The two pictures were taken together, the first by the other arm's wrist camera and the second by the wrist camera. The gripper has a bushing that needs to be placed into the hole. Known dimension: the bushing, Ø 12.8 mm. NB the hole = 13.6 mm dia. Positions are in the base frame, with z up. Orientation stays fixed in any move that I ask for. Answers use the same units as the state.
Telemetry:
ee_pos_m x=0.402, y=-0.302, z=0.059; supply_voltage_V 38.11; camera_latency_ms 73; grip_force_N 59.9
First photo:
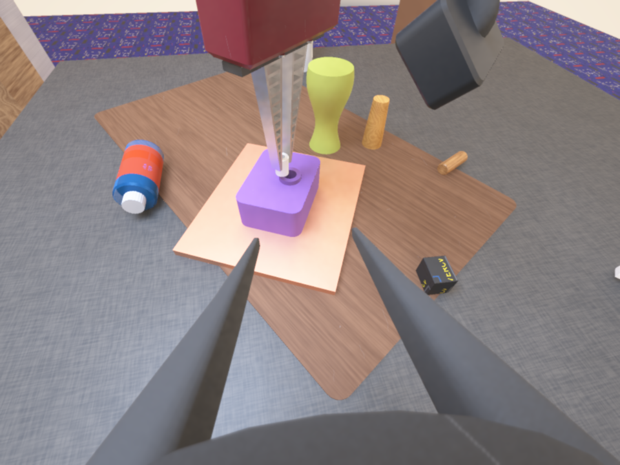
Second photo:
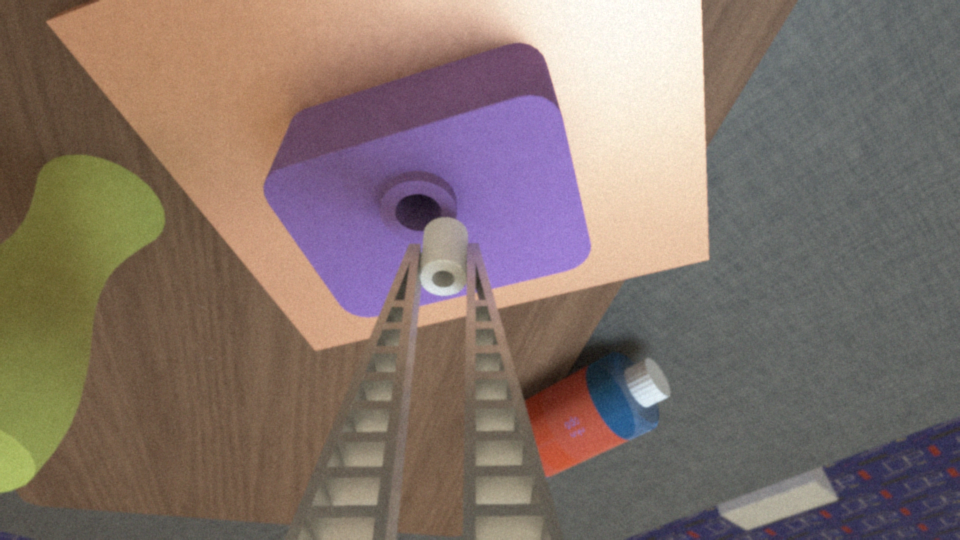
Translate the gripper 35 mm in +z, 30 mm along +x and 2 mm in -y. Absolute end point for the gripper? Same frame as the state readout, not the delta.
x=0.432, y=-0.304, z=0.094

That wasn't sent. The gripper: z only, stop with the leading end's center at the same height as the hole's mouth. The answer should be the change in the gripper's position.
x=0.000, y=0.000, z=-0.006
